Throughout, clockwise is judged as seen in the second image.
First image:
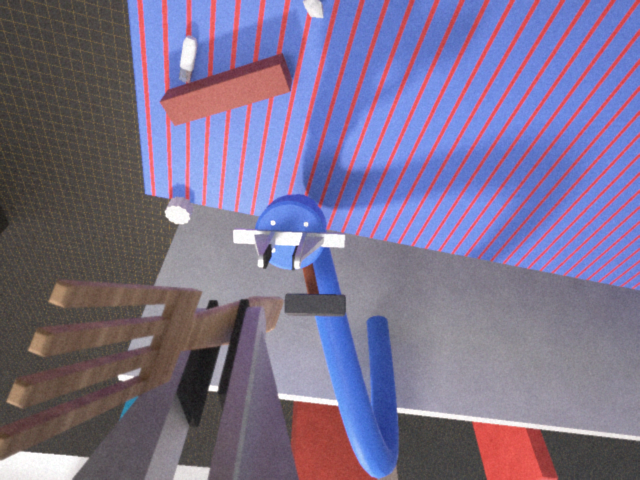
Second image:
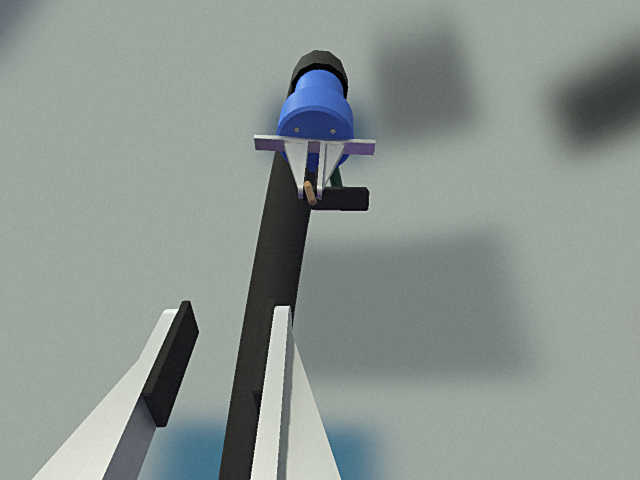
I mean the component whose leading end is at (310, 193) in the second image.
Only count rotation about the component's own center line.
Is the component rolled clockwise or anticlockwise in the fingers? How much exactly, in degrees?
Anticlockwise, 20°
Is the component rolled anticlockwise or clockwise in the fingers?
Anticlockwise
